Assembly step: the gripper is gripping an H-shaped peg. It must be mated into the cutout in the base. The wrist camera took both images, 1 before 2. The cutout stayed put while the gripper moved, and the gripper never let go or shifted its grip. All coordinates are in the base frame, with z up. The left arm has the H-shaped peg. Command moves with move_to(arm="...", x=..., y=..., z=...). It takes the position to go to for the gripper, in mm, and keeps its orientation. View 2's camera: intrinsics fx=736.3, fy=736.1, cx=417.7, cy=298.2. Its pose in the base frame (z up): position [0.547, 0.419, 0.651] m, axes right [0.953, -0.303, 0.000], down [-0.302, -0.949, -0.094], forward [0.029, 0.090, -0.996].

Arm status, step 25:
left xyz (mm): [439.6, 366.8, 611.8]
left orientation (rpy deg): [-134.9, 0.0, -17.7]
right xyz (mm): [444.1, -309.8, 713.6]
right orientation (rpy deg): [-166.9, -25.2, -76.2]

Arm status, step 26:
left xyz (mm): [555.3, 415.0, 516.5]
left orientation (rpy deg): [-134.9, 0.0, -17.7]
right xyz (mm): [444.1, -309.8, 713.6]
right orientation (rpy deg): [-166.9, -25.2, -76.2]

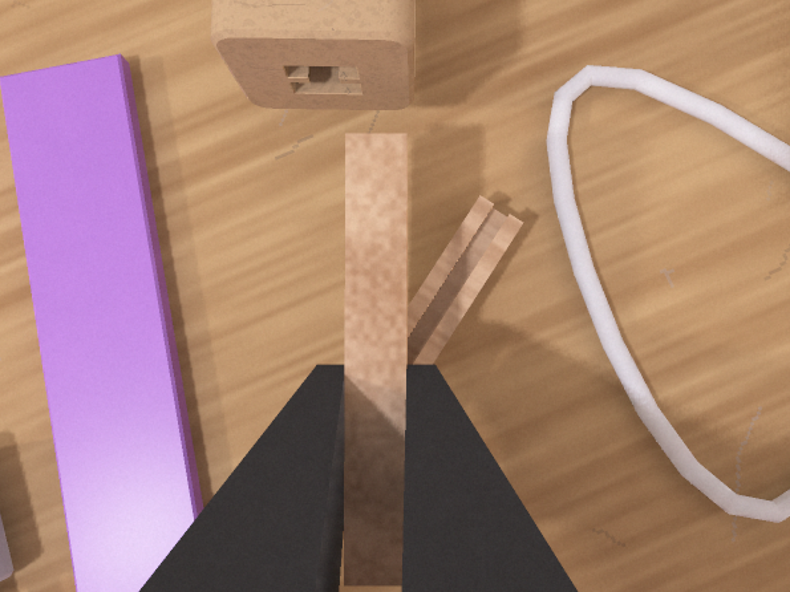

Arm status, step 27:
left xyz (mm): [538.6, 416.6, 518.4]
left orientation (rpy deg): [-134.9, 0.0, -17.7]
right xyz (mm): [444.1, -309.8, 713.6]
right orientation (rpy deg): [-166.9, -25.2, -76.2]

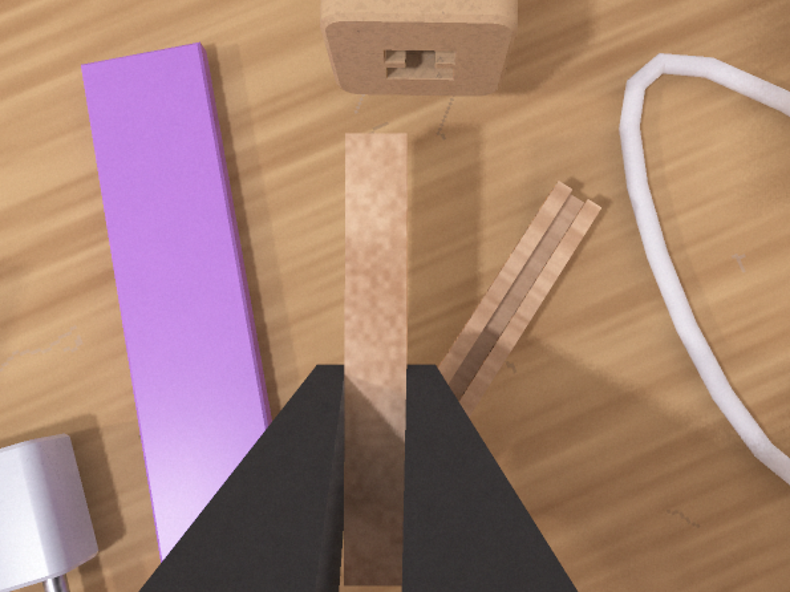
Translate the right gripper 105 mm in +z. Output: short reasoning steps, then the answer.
Now at [444.1, -309.8, 713.6]
Move by [0.0, 0.0, 105.0]
x: 444.1 + 0.0 = 444.1
y: -309.8 + 0.0 = -309.8
z: 713.6 + 105.0 = 818.6
Answer: move_to(arm="right", x=444.1, y=-309.8, z=818.6)
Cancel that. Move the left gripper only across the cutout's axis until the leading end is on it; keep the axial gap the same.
move_to(arm="left", x=545.5, y=414.3, z=522.2)
